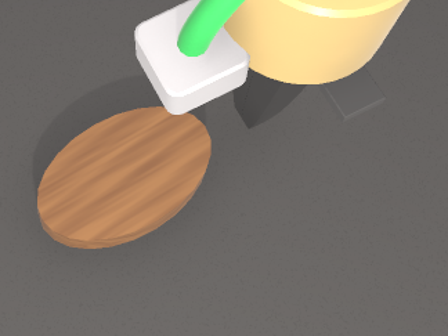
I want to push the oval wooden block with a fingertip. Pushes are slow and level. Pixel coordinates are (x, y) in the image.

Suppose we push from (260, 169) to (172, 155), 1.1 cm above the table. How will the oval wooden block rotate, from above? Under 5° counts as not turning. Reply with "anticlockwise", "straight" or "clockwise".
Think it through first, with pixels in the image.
In the image, it goes mostly left.
The center of mass is at (124, 176).
The push's line passes above the center of mass.
Pushing left, above the center of mass, turns it counterclockwise.
Answer: anticlockwise
